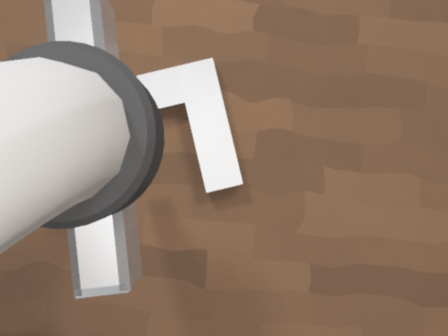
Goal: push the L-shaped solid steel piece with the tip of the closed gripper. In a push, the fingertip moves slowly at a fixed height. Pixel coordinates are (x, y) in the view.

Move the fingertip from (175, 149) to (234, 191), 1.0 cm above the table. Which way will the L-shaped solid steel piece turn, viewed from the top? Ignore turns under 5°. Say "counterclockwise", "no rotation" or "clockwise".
counterclockwise
